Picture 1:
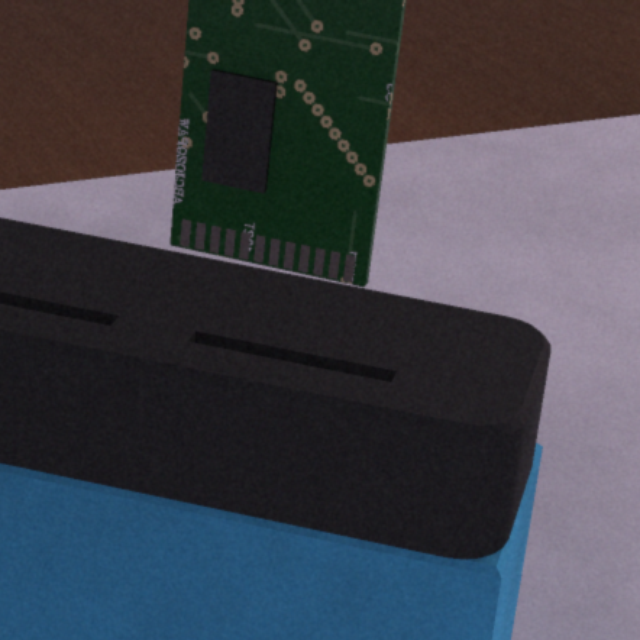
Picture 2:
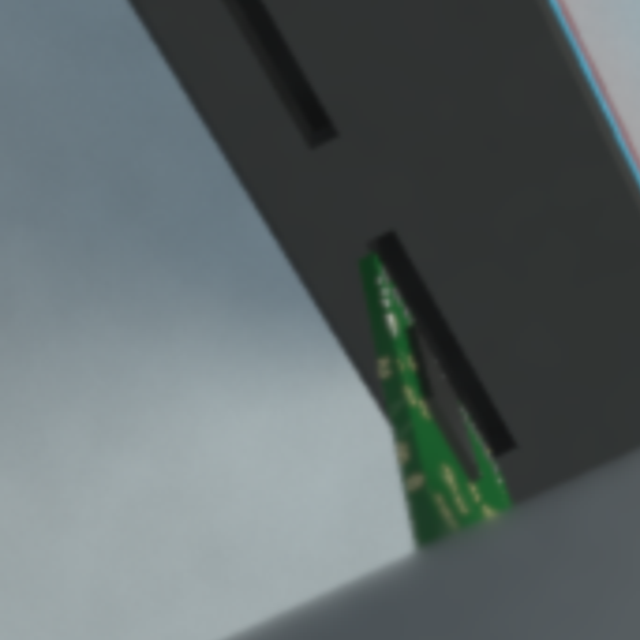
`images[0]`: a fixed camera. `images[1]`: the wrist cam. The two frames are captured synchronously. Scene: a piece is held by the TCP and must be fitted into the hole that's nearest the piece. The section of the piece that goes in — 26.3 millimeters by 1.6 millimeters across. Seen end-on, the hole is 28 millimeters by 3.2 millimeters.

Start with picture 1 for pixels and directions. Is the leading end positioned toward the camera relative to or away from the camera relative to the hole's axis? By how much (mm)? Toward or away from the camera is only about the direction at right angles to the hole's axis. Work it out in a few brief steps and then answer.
Picture 1: leading end at x=268, y=264, hole at x=292, y=356
Picture 2: leading end at x=432, y=370, hole at x=444, y=349
Let g be the gap along the axis, d the offset away from picture 1's camera, and s the offset to the right in picture 1
s ≈ -3.9 mm
In picture 1 it looks 11.6 mm out along the axis: 0.88 g + 0.48 d = 11.6
In picture 2 it looks 1.9 mm out along the axis: 0.43 g - 0.56 d + 0.71 s = 1.9
Solving: g = 12.5 mm, d = 1.3 mm
=> 1.3 mm away
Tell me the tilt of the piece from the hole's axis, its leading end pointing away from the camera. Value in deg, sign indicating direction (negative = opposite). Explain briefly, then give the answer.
Leading end at x=268, y=264
30 mm back along its center line: x=292, y=34
If it were straight, that would be at x=282, y=39
The difference has a component of 6.2 px away from the camera
At about 2.57 px/mm, that's 6.2 / 2.57 = 2.4 mm
Its tail end leans asin(2.4 / 30) = 5° that way, so its leading end points toward the camera
=> -5
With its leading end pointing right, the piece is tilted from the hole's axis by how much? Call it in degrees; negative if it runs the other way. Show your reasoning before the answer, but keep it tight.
Leading end at x=268, y=264
30 mm back along its center line: x=292, y=34
If it were straight, that would be at x=282, y=39
The difference has a component of 10.3 px right
At about 8.34 px/mm, that's 10.3 / 8.34 = 1.2 mm
Its tail end leans asin(1.2 / 30) = 2° that way, so its leading end points left
=> -2
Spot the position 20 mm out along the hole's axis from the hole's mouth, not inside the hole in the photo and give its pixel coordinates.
x=302, y=218
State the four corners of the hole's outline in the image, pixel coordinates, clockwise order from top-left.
x=195, y=330, x=396, y=371, x=391, y=382, x=187, y=341
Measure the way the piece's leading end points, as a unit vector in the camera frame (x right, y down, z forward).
[-0.15, 0.89, 0.43]
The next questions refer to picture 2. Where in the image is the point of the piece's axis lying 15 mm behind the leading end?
x=452, y=444
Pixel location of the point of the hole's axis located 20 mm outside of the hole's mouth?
x=452, y=444
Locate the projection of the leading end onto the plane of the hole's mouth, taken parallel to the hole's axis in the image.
x=428, y=315
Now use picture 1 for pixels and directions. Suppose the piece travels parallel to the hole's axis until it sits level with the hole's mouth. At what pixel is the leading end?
x=263, y=349
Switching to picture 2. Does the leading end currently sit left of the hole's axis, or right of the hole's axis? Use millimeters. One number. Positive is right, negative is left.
-1.4
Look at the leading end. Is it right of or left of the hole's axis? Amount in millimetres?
1.4 mm left
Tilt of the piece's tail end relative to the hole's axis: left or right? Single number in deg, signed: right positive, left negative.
5
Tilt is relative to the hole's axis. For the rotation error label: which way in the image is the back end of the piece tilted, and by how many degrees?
Right, 5°
